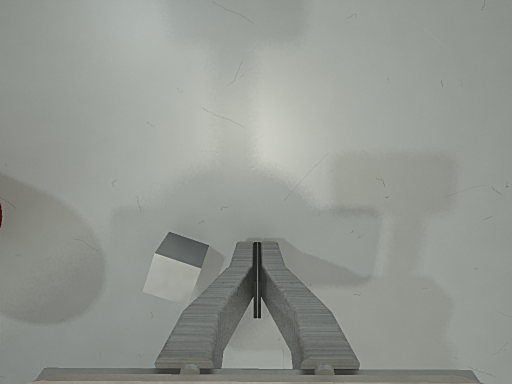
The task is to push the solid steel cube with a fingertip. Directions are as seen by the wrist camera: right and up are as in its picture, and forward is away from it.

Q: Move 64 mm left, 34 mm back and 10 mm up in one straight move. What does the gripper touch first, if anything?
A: The solid steel cube

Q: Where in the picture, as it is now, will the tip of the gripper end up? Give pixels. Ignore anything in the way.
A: (81, 253)

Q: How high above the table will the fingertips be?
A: 38 mm
